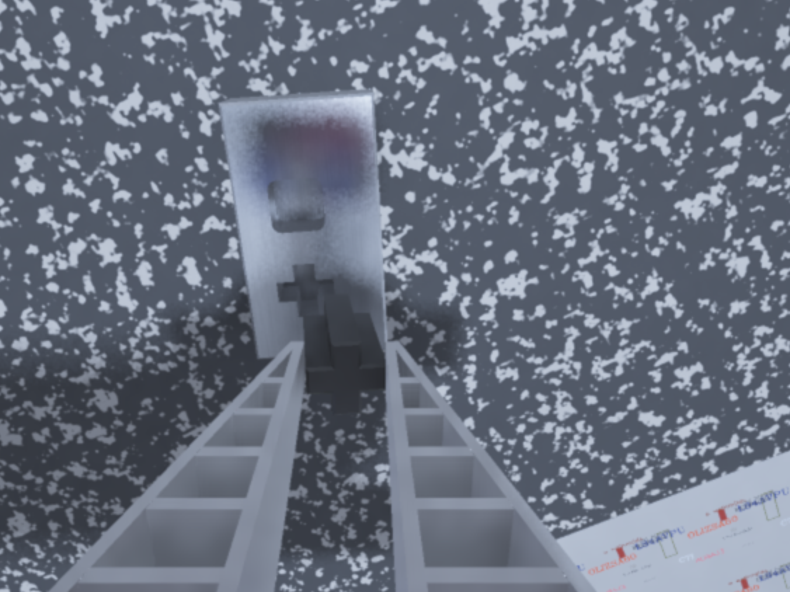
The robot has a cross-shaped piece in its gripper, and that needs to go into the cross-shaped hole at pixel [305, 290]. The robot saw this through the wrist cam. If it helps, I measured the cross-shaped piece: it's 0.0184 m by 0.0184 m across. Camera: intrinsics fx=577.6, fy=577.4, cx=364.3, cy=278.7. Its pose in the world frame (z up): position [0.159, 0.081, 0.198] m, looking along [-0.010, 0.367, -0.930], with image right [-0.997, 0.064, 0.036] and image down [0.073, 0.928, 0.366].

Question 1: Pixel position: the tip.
(336, 324)

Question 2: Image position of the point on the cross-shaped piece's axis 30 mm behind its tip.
(345, 374)

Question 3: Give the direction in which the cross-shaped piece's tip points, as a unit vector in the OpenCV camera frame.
[-0.12, -0.31, 0.94]

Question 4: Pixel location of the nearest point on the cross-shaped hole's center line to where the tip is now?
(299, 333)

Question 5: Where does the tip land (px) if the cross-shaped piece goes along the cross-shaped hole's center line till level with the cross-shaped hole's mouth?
(337, 282)

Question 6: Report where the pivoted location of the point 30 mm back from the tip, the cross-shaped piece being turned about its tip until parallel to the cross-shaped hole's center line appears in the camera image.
(335, 381)

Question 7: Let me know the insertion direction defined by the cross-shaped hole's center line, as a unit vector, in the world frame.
[0.00, 0.00, -1.00]

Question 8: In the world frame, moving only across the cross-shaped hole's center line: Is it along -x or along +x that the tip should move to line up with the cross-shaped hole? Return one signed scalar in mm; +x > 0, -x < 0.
10.6

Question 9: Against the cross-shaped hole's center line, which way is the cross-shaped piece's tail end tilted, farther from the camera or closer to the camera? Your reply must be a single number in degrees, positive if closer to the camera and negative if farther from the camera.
4

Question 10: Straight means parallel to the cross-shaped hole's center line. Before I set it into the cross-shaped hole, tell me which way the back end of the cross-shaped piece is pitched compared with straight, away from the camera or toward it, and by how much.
Toward the camera by 4°

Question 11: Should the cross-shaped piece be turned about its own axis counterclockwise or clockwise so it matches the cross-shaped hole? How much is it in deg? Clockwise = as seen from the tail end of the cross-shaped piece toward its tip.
counterclockwise, 4°

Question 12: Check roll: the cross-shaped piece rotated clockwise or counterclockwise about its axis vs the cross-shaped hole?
clockwise

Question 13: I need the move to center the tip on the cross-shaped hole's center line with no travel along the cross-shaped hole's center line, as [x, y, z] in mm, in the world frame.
[10.6, 2.1, 0.0]

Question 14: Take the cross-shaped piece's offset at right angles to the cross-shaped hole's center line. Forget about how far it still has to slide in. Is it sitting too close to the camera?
Yes

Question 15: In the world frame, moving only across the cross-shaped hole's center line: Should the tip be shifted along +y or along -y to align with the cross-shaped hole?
+y

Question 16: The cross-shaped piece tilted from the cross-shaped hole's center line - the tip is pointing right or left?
left

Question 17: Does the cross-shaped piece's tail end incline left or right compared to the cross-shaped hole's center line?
right

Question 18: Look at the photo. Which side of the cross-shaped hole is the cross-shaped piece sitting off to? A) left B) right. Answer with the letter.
B
